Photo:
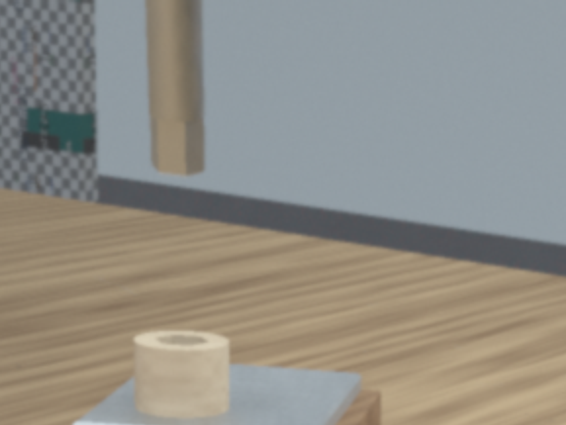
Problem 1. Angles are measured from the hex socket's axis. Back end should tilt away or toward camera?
away
